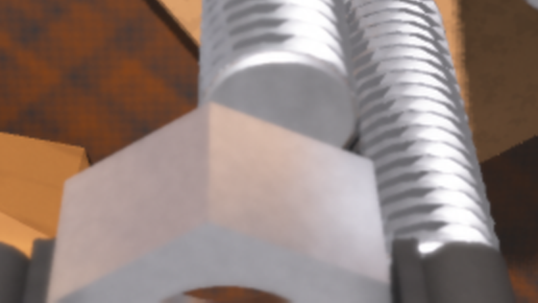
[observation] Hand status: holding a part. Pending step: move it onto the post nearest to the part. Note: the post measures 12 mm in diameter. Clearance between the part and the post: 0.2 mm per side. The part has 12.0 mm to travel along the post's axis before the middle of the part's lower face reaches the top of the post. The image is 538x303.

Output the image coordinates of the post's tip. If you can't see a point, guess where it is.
(278, 119)

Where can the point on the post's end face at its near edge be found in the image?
(277, 56)

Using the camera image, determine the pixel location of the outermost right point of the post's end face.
(357, 117)

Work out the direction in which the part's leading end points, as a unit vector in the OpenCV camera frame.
[0.00, -0.48, 0.88]

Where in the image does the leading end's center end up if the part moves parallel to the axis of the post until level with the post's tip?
(225, 110)

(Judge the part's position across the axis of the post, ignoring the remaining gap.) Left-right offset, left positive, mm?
4 mm

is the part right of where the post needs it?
no

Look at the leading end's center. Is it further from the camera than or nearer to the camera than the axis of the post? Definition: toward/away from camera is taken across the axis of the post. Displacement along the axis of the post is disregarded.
Nearer

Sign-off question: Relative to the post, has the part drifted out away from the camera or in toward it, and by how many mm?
In toward the camera, 1 mm

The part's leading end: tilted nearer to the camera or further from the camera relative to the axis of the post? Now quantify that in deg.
Nearer, 0.1°
